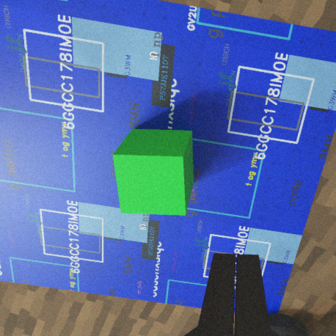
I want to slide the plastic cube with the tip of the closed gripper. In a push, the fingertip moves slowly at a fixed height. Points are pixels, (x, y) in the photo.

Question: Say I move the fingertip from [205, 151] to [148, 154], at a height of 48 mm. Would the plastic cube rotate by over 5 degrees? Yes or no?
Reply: Yes
